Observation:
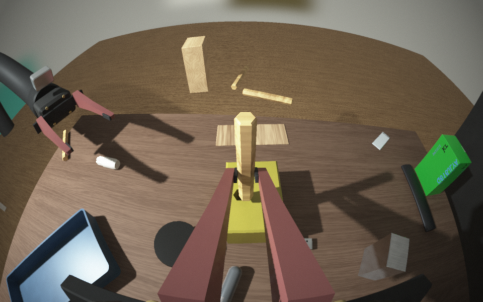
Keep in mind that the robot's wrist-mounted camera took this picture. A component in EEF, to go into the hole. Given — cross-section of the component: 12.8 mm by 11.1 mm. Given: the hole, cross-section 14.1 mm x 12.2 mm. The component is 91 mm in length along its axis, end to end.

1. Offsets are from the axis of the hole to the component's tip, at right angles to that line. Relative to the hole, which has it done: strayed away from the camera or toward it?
toward
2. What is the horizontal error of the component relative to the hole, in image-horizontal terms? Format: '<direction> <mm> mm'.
right 5 mm
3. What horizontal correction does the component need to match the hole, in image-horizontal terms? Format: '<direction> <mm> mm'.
left 5 mm
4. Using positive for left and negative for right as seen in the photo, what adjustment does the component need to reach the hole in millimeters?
+5 mm
